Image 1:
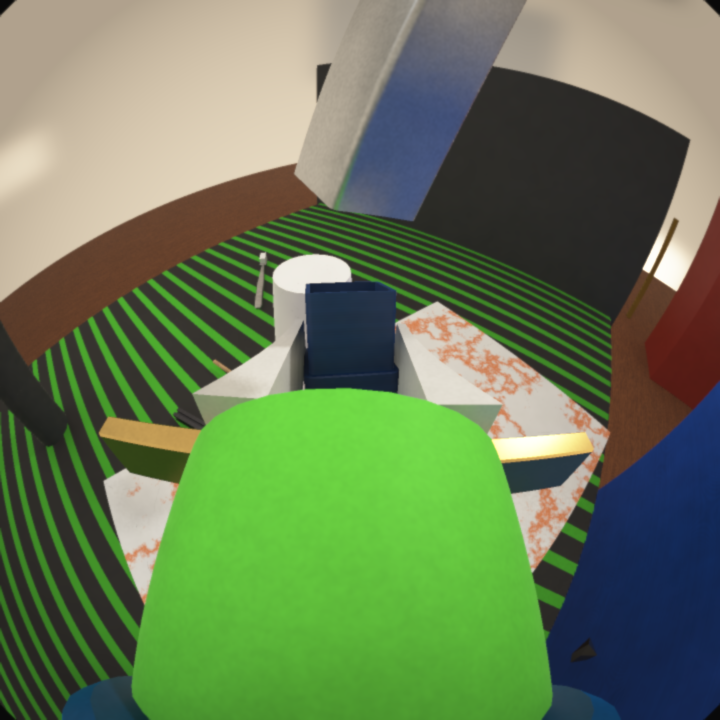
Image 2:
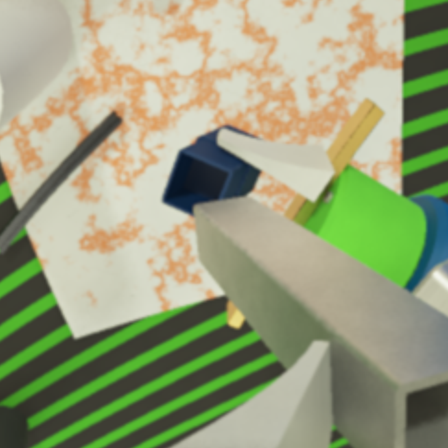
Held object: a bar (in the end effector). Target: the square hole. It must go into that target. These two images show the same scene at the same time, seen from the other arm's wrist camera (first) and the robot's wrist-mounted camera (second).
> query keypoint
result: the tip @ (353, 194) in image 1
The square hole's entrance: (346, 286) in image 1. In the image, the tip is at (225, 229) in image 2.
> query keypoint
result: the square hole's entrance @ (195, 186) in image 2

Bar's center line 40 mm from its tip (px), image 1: (429, 20)
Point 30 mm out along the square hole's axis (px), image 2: (163, 209)
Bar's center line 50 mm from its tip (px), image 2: (273, 271)
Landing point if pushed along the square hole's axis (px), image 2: (243, 210)
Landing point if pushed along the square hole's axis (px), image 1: (353, 298)
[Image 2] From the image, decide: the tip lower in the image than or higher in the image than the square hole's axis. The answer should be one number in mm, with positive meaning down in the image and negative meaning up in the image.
11
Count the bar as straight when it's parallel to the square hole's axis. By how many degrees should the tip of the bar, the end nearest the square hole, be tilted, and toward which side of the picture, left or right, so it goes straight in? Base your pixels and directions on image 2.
32° to the right
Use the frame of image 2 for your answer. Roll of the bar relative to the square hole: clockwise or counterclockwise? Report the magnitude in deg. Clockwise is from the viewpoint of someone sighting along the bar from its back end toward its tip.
Counterclockwise, 26°
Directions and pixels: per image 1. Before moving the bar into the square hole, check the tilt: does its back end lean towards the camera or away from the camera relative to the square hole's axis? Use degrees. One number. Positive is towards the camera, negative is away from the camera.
27
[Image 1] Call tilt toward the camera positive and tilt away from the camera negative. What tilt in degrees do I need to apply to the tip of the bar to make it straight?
+27°
